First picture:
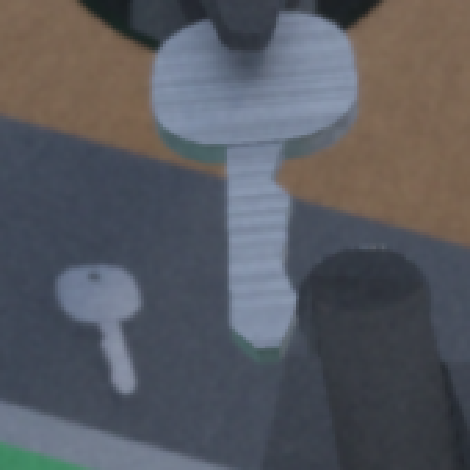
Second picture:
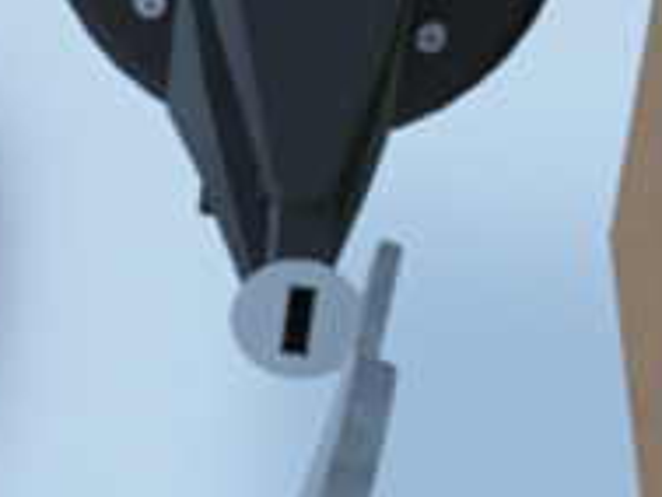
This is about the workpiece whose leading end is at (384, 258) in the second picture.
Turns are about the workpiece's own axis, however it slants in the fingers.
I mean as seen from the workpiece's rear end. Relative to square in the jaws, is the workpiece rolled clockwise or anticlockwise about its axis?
clockwise
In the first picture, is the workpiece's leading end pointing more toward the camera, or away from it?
toward
